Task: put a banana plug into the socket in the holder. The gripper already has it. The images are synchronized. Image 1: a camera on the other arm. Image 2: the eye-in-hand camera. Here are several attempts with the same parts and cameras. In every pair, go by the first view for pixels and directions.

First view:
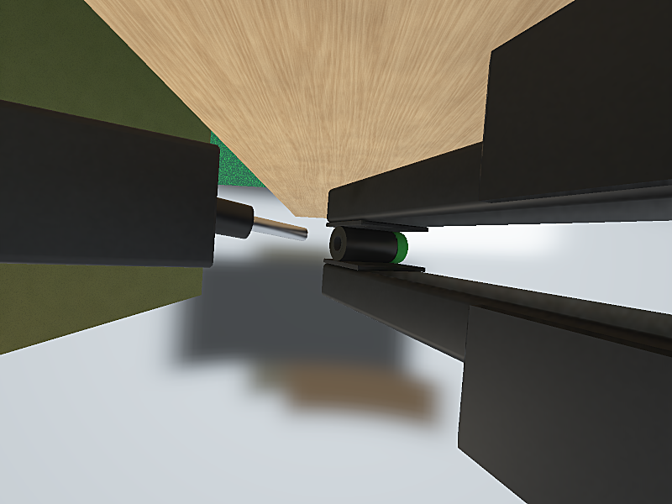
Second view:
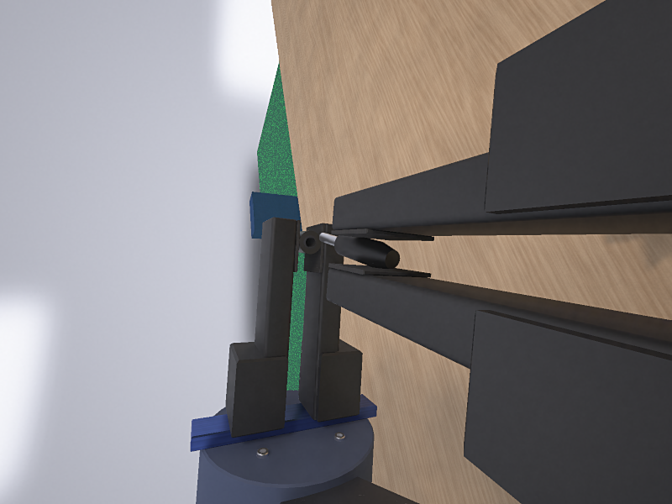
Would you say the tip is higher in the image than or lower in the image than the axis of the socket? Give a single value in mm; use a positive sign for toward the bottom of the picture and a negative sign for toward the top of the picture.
-1.8
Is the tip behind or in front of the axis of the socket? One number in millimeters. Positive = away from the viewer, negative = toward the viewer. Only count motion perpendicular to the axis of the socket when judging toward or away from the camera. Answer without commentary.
2.6
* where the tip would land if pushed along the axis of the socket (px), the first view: [333, 237]

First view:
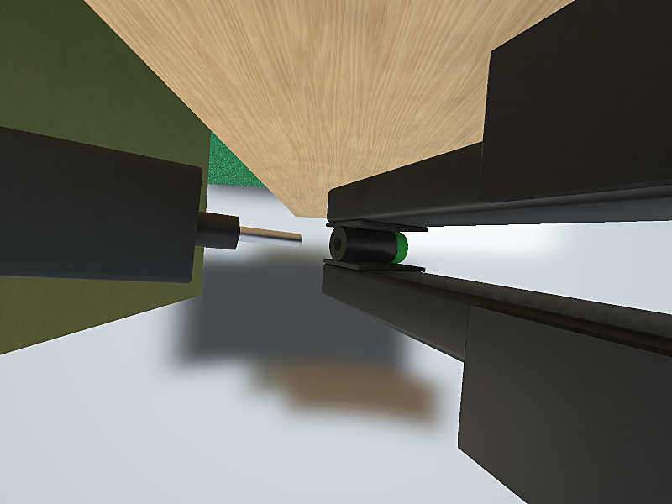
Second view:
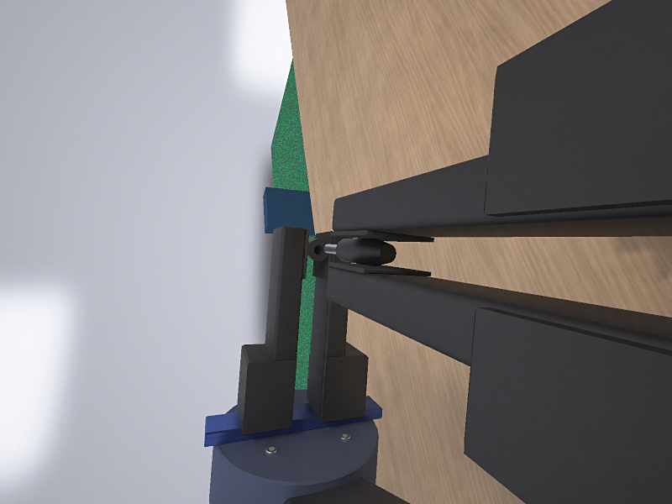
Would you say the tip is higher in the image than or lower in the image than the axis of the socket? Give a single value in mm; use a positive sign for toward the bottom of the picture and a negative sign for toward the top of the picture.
0.0
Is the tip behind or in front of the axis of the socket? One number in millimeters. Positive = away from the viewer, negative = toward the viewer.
1.3
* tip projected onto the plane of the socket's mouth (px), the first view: [335, 243]

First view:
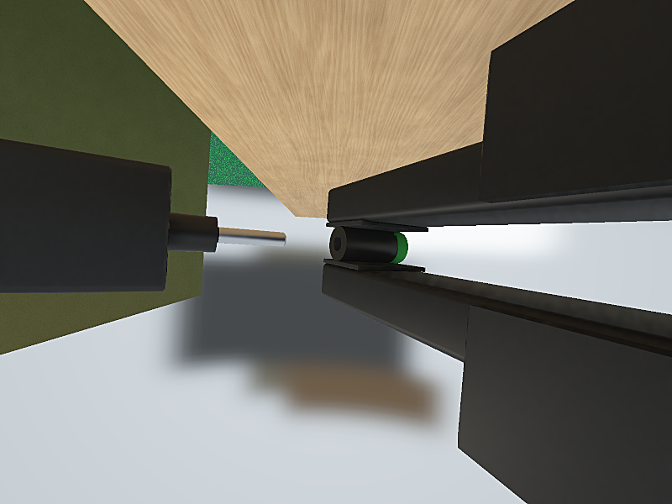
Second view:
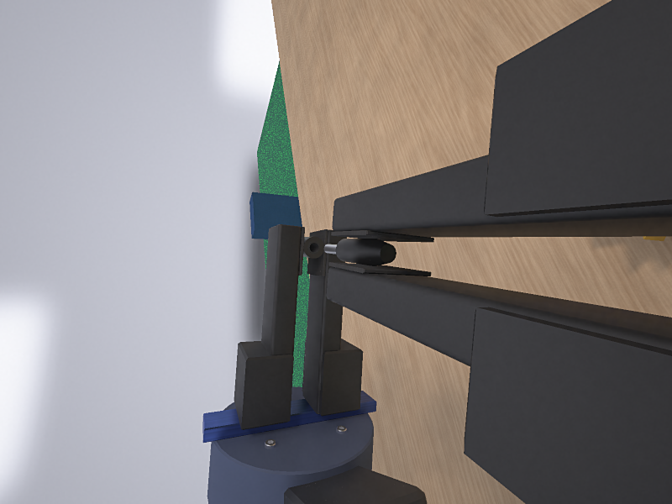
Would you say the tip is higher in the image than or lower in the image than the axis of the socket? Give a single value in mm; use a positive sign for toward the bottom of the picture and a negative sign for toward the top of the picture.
0.0
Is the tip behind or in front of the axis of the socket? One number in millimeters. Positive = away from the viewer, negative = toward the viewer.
0.0
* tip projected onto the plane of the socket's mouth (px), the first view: [337, 243]
